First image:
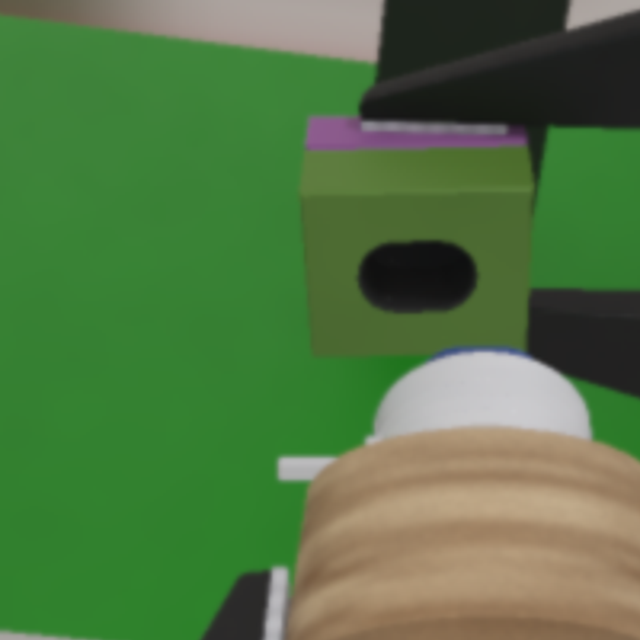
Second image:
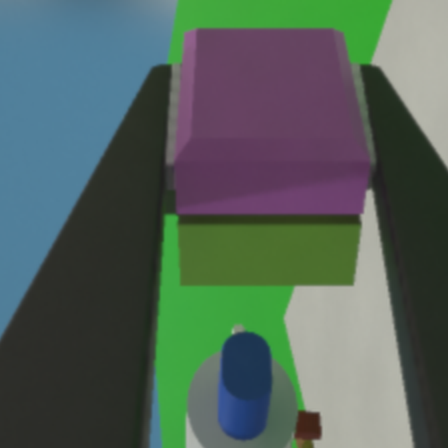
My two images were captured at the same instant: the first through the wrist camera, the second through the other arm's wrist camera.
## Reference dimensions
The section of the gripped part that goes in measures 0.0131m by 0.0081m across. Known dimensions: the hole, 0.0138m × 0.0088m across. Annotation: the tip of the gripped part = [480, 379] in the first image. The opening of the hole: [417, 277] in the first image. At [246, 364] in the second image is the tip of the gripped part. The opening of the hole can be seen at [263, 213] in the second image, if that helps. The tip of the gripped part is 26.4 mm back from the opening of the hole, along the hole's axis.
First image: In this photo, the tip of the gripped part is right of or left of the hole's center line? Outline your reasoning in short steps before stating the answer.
Tip at [480, 379], hole at [417, 277]
Gap along the axis ≈ 26.4 mm
Pushed straight in, it lands at [471, 260]
Its miss has a component of 54.8 px right
Scale that way ≈ 8.14 px/mm
Offset = 54.8 / 8.14 = 6.7 mm
Answer: right

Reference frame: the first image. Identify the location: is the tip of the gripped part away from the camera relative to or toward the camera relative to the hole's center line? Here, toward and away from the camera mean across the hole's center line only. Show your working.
The first image: tip at [480, 379], hole at [417, 277]
The second image: tip at [246, 364], hole at [263, 213]
Let g be the gap along the axis, d the offset away from the first image's camera, and s the offset to the right in the first image
s ≈ 6.7 mm
In the first image it looks 10.7 mm out along the axis: 0.48 g + 0.88 d - 0.04 s = 10.7
In the second image it looks 23.6 mm out along the axis: 0.71 g - 0.02 d + 0.7 s = 23.6
Solving: g = 26.6 mm, d = -2.0 mm
Answer: toward

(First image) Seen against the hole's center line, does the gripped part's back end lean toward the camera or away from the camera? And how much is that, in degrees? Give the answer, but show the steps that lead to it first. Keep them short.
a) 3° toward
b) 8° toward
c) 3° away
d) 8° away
If it were straight, the gripped part would be seen about 33° from end-on
It's seen about 30° from end-on
Its back end leans 33 - 30 = 3° toward the camera, so its tip points away from the camera
Answer: a

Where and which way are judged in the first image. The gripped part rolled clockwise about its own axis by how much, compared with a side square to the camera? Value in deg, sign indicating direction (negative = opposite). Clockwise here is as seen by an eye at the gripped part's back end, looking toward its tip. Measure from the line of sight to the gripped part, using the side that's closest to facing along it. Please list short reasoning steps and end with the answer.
Across its tip, its midline runs from [422, 379] to [537, 378]
Square to the camera, that would run from [423, 381] to [537, 376]
So it's rolled about 2° clockwise
Answer: 2

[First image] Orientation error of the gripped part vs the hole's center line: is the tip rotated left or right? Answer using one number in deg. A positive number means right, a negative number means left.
1

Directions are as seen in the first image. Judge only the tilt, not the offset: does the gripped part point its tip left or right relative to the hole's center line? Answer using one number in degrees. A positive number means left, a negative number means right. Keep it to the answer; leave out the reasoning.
-1
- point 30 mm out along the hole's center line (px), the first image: [418, 415]
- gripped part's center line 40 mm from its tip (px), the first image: [486, 617]
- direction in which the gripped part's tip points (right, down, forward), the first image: [0.04, -0.64, 0.77]
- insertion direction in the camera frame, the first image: [0.01, -0.68, 0.74]
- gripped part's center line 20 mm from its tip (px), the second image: [239, 433]
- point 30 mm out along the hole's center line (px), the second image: [258, 343]
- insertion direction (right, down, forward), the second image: [0.00, -0.81, -0.59]
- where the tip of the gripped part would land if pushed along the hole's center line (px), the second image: [249, 247]

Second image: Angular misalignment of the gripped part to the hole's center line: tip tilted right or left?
right
